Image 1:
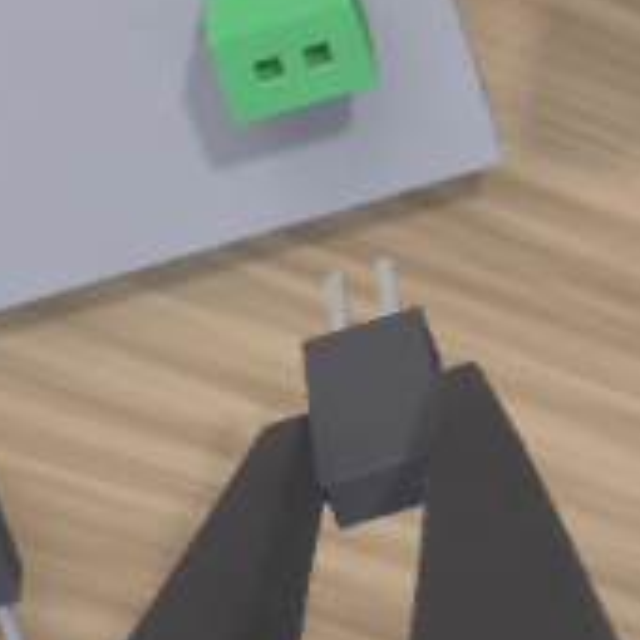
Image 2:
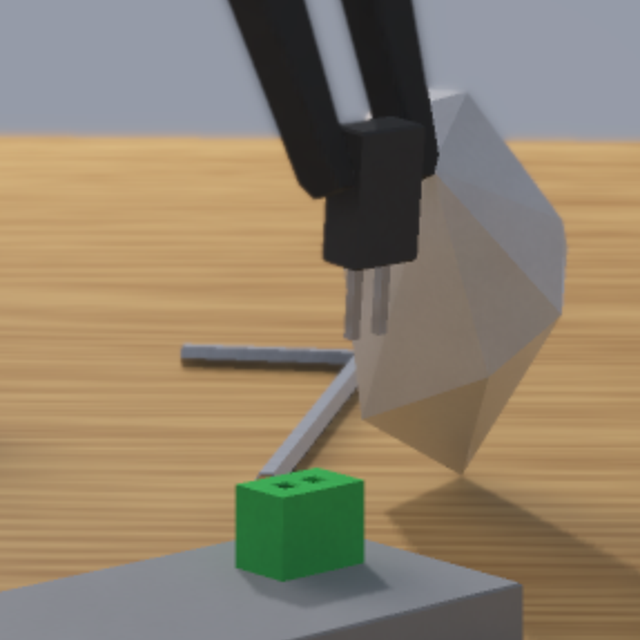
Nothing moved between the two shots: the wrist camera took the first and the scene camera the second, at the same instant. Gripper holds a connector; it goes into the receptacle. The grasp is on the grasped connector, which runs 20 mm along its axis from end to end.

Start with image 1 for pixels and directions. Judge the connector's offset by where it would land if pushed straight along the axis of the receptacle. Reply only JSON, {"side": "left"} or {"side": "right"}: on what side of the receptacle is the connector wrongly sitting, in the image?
{"side": "right"}

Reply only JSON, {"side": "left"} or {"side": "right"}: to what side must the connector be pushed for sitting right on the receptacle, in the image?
{"side": "left"}

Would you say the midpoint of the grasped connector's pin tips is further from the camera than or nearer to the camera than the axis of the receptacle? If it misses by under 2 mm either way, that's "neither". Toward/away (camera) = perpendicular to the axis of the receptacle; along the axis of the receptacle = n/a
further

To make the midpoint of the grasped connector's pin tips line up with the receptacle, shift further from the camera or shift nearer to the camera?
nearer

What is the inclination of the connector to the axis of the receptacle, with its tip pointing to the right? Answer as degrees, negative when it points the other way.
-1

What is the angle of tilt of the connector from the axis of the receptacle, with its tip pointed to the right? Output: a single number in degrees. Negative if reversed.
-1

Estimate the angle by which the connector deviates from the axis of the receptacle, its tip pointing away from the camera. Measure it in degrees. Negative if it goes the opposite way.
-5

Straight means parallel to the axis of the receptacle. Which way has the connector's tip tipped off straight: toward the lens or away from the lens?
Toward the lens, by 5°.
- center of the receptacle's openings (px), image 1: [293, 64]
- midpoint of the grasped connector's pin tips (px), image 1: [359, 272]
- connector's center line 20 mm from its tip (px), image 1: [390, 487]
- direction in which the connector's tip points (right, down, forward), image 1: [-0.13, -0.56, 0.82]
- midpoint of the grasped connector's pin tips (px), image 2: [365, 336]
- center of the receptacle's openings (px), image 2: [300, 482]
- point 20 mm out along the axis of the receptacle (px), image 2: [300, 276]
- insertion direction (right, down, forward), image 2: [-0.01, 0.99, 0.16]
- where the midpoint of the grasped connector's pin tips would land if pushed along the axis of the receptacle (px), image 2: [364, 494]
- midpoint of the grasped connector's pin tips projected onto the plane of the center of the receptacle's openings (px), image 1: [343, 146]
